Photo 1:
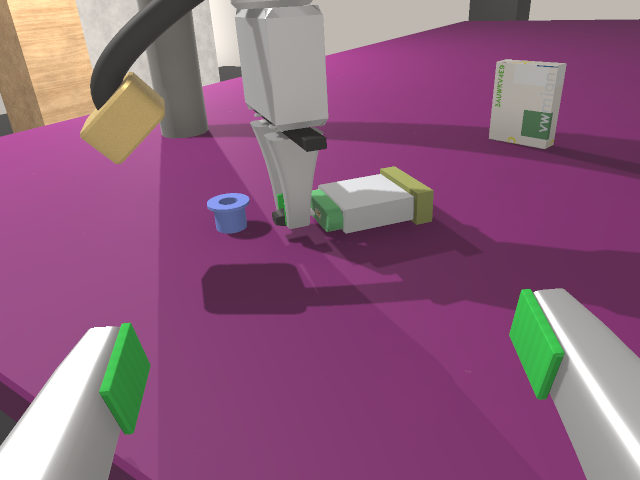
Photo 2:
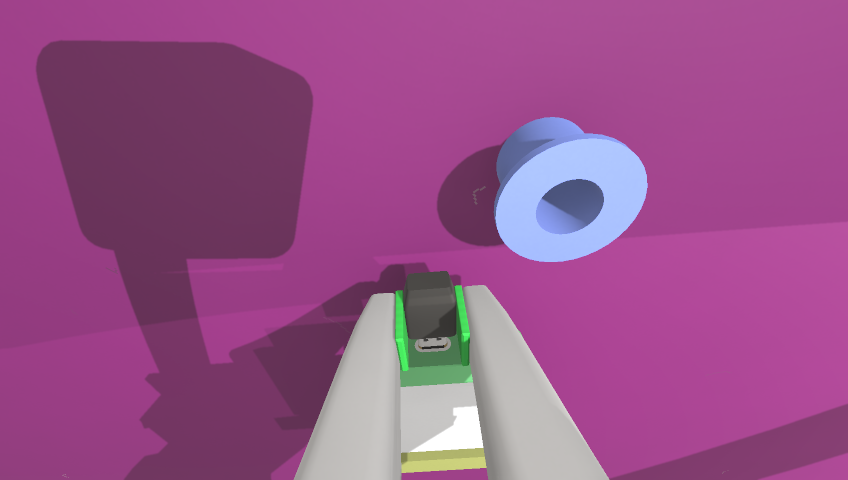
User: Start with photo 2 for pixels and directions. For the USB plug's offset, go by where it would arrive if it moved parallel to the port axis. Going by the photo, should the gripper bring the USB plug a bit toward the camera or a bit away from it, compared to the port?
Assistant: A bit away from the camera, 1.6 mm.
